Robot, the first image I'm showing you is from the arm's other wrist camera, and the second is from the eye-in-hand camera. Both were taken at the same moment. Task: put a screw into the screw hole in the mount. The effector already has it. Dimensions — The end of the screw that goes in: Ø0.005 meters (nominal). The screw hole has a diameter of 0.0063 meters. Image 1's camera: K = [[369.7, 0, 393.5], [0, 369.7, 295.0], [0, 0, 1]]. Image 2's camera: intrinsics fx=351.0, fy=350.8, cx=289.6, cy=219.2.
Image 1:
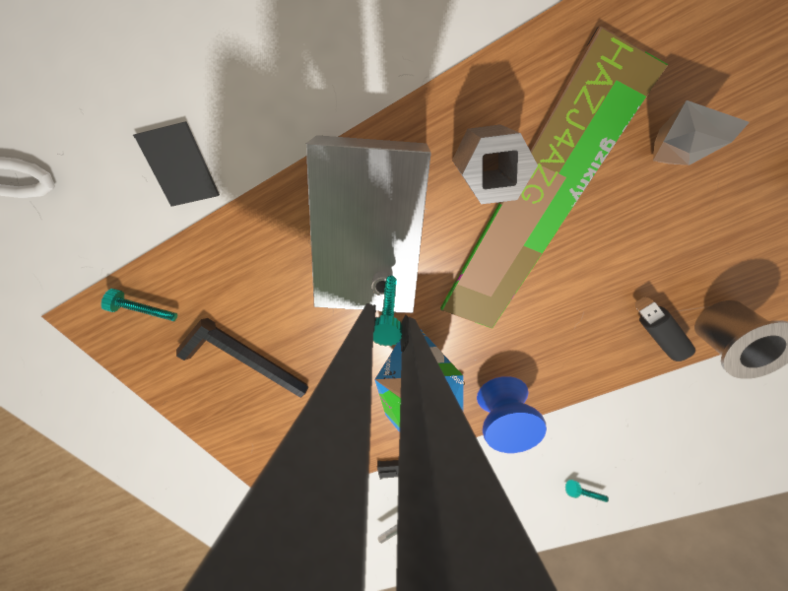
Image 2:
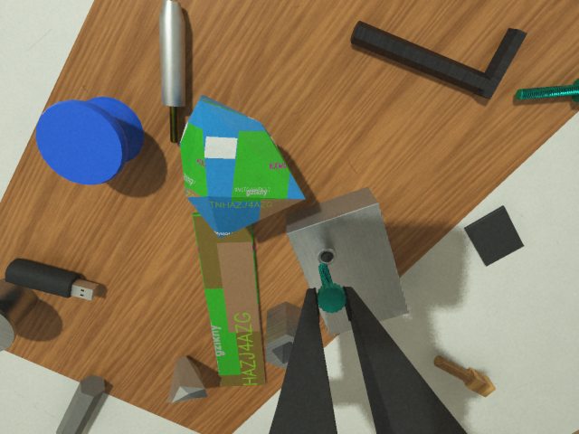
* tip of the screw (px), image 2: (323, 267)
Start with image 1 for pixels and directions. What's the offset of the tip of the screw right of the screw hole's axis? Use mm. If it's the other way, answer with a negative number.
3.7
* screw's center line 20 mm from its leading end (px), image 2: (327, 285)
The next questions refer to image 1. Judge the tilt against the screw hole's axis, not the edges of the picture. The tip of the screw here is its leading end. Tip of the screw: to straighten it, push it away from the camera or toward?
Away
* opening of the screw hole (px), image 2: (326, 257)
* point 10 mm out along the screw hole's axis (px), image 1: (382, 299)
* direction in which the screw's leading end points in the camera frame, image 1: [0.06, -0.64, 0.77]
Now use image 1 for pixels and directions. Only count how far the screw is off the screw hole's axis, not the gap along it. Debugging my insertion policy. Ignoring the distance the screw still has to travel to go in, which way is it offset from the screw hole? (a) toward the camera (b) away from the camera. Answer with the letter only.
a
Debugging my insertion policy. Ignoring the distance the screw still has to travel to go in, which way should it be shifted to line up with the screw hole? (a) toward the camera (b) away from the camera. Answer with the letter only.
b
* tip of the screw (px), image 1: (391, 279)
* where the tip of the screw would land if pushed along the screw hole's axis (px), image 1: (391, 279)
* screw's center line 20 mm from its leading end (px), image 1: (388, 310)
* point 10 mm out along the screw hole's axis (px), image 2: (329, 268)
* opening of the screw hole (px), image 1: (382, 287)
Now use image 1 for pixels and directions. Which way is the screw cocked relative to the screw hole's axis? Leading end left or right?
right
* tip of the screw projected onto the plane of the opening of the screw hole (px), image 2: (322, 266)
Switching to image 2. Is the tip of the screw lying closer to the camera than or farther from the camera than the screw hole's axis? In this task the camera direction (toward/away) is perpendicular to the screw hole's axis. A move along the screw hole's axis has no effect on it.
farther
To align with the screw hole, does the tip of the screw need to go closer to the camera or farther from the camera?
closer
